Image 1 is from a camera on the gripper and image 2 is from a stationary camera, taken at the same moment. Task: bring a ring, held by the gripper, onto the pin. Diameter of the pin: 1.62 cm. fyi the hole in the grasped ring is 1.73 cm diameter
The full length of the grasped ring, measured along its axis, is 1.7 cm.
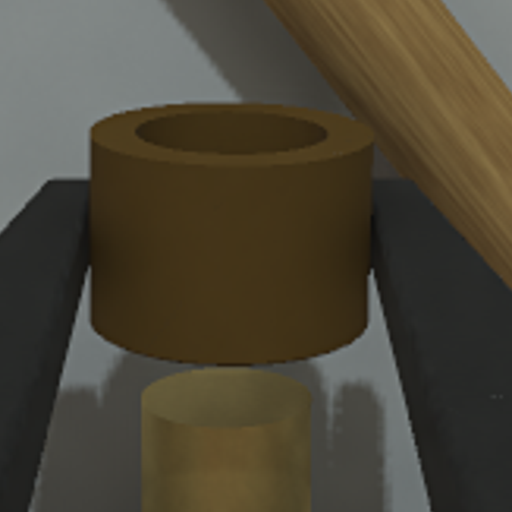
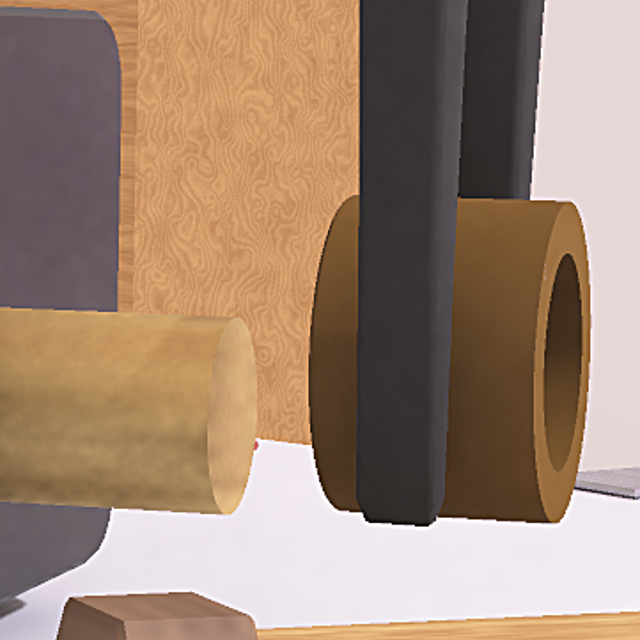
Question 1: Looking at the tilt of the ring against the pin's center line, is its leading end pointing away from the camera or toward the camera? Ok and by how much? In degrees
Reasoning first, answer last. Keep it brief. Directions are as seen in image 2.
If it were straight, the ring would be seen about 77° from end-on
It's seen about 77° from end-on
Its tail end leans 77 - 77 = 0°
So: 0°

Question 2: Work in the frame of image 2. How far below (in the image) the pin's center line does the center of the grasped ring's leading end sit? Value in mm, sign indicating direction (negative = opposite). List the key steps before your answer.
Leading end at [346, 353], pin at [233, 416]
Gap along the axis ≈ 9.3 mm
Pushed straight on, it lands at [233, 348]
Its miss has a component of 67.9 px up in the image
Scale that way ≈ 12.29 px/mm
Offset = 67.9 / 12.29 = 5.5 mm
So: -5.5

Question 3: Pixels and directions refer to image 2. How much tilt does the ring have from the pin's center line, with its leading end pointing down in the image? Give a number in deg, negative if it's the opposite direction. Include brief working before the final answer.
Leading end at [346, 353]
10 mm back along its center line: [469, 358]
If it were straight, that would be at [469, 358]
The difference has a component of 0.0 px down in the image
At about 12.6 px/mm, that's 0.0 / 12.6 = 0.0 mm
Its tail end leans asin(0.0 / 10) = 0° that way
So: 0

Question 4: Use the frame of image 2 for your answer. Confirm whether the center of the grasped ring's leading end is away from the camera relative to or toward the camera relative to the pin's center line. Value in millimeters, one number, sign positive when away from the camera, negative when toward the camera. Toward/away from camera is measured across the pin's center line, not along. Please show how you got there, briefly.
Image 2: leading end at [346, 353], pin at [233, 416]
Image 1: leading end at [228, 320], pin at [226, 396]
Let g be the gap along the axis, d the offset away from image 2's camera, and s the offset downward in image 2
s ≈ -5.5 mm
In image 2 it looks 8.8 mm out along the axis: 0.97 g + 0.25 d = 8.8
In image 1 it looks 0.2 mm across the axis (right is positive): -0.99 d + 0.12 s = 0.2
Solving: g = 9.3 mm, d = -0.9 mm
So: -0.9
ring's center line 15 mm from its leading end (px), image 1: [231, 158]
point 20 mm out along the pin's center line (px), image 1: [226, 190]
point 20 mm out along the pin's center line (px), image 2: [476, 428]
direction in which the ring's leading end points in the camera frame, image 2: [-0.94, -0.04, 0.34]
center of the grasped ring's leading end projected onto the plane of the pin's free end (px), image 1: [229, 418]

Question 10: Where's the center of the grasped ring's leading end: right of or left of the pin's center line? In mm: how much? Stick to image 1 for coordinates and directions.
right, 0.2 mm
